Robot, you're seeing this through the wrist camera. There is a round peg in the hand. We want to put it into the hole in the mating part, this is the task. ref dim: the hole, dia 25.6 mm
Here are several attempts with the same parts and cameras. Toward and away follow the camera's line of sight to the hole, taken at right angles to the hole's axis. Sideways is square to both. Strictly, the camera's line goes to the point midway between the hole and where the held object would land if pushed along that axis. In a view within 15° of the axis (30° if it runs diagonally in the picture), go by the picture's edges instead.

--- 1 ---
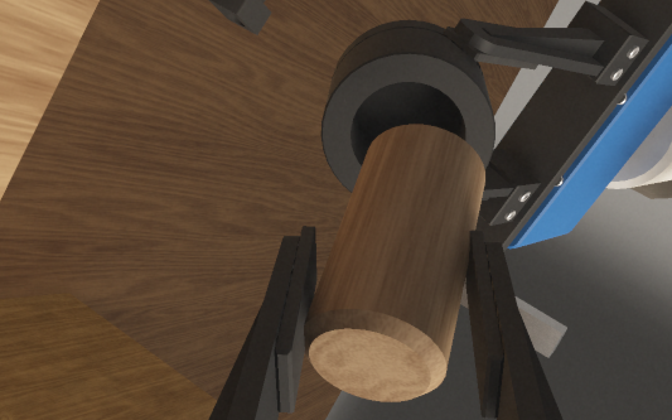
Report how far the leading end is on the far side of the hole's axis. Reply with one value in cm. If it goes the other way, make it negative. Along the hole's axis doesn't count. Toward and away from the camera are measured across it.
-0.58
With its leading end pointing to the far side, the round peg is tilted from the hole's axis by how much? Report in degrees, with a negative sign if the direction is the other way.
-17
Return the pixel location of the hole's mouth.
(408, 136)

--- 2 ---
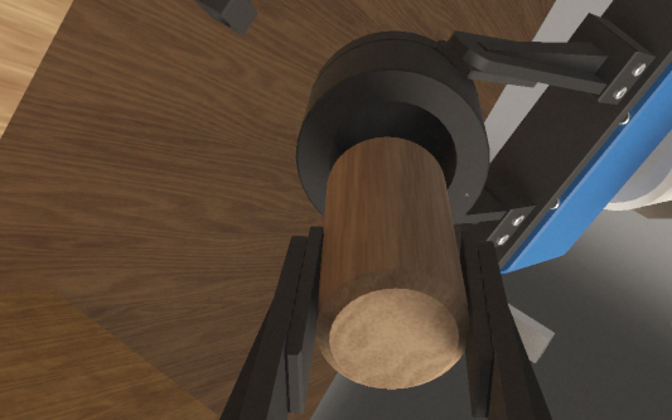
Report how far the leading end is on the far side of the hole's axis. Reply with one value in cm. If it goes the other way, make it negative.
0.21
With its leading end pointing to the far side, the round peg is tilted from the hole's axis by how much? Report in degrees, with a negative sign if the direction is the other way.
-2
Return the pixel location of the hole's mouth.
(392, 161)

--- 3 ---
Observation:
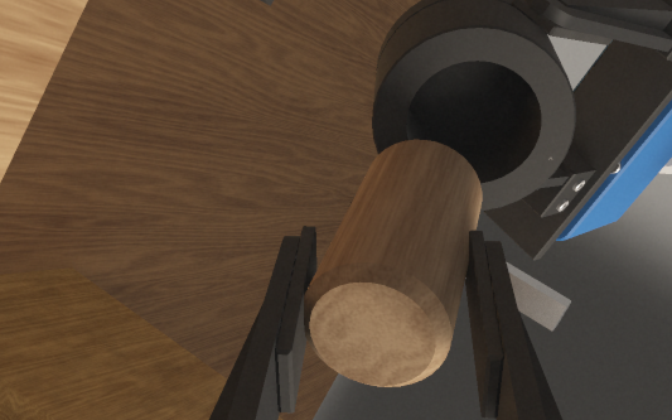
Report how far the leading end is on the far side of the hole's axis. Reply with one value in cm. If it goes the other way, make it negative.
1.07
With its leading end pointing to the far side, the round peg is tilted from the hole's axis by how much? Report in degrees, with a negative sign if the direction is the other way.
2
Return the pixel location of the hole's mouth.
(473, 124)

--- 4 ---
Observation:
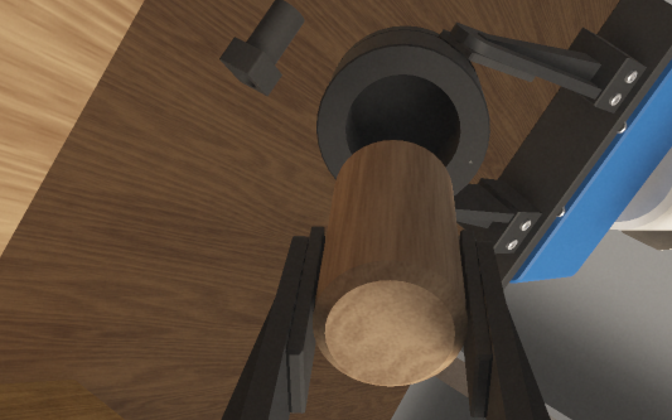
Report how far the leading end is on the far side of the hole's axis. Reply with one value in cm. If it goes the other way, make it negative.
0.44
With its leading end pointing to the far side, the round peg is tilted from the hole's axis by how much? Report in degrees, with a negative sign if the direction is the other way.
-7
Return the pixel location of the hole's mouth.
(402, 131)

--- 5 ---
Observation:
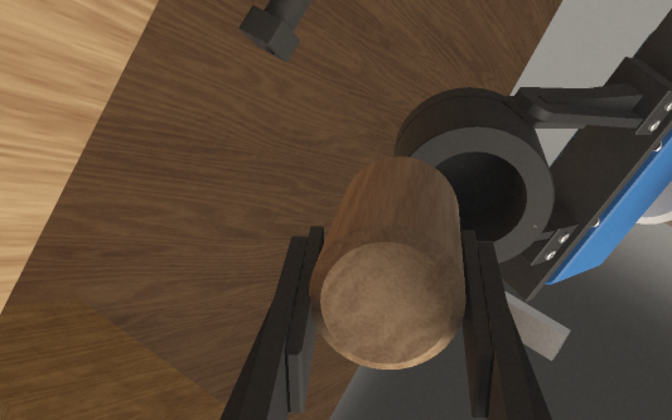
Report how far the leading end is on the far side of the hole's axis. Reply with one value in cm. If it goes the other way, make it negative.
-1.57
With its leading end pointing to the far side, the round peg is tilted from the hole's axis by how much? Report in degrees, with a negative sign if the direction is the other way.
12
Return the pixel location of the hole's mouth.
(473, 200)

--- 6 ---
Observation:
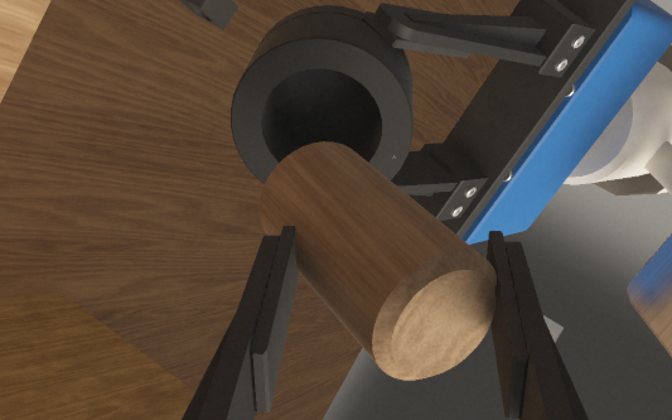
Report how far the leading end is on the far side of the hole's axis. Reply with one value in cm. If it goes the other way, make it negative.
0.46
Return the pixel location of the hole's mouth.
(321, 126)

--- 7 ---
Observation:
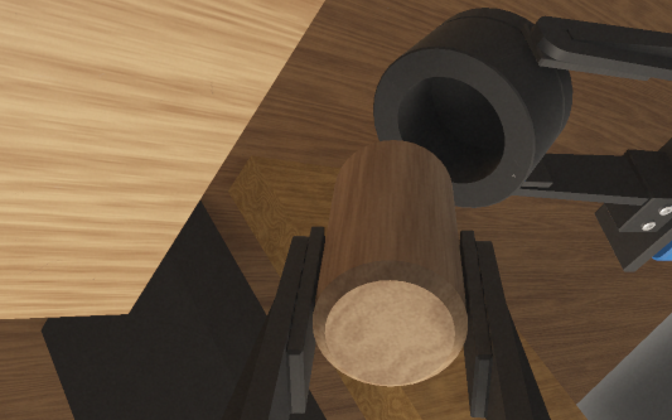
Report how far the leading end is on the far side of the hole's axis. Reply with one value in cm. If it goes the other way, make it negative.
0.03
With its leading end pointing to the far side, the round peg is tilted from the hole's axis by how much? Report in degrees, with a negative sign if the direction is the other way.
22
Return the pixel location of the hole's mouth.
(449, 131)

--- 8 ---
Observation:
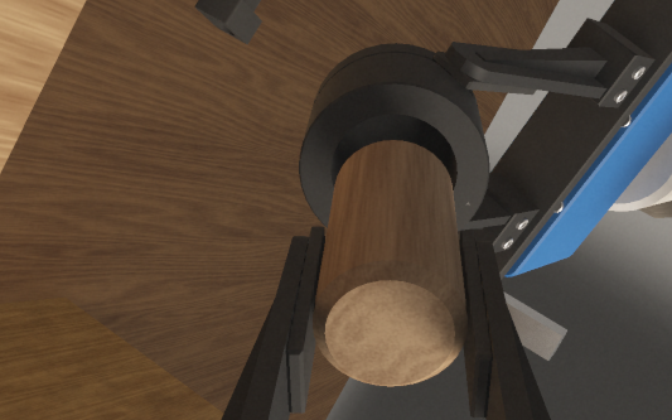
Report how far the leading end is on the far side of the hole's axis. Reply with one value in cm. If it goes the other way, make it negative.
0.00
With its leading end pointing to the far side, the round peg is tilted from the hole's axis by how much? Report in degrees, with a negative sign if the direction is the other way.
0
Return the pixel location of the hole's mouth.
(394, 173)
